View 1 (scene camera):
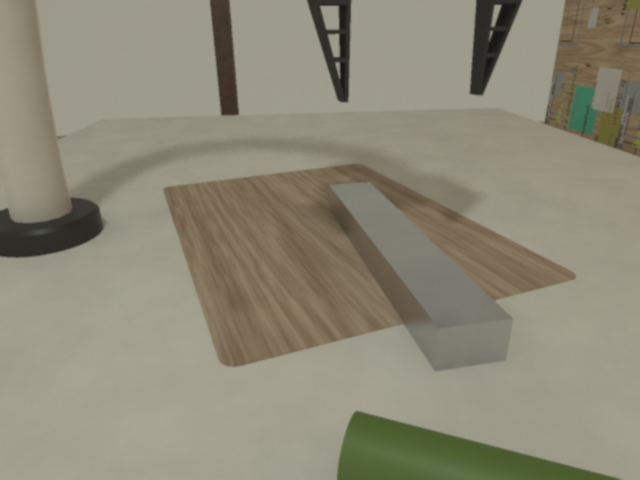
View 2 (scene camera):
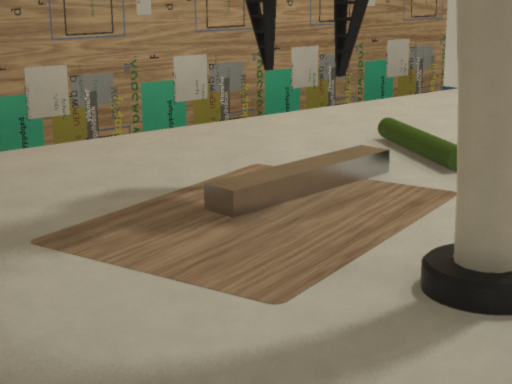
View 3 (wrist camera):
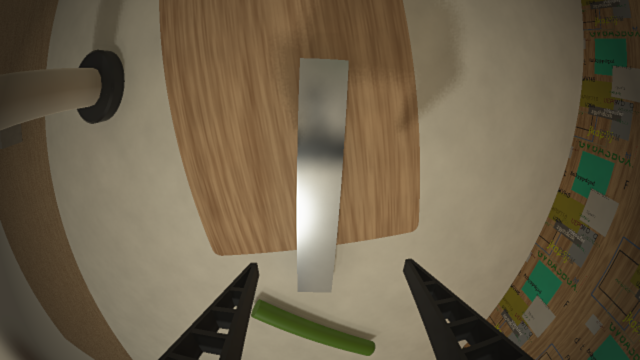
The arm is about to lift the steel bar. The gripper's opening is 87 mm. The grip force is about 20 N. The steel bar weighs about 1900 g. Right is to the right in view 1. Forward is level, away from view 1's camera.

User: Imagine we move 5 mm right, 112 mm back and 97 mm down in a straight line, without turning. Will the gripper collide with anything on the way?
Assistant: No.
